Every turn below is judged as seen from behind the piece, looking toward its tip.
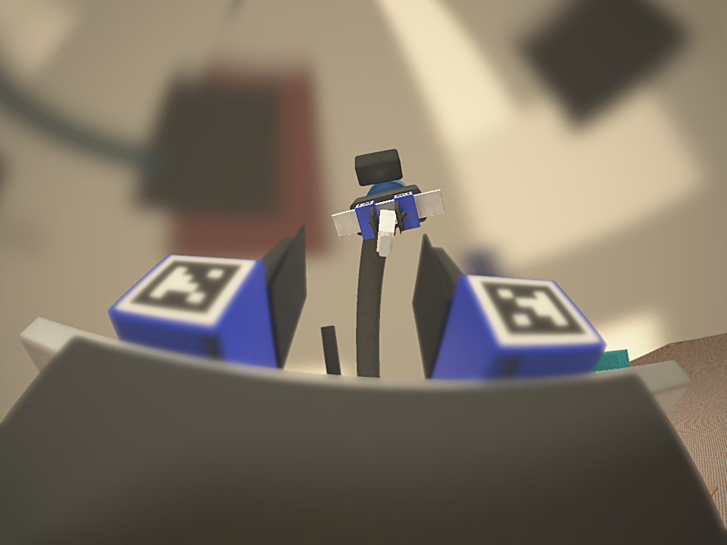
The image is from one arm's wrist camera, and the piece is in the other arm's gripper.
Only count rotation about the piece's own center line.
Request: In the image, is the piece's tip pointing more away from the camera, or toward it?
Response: Toward

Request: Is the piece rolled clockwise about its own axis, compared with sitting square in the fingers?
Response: No
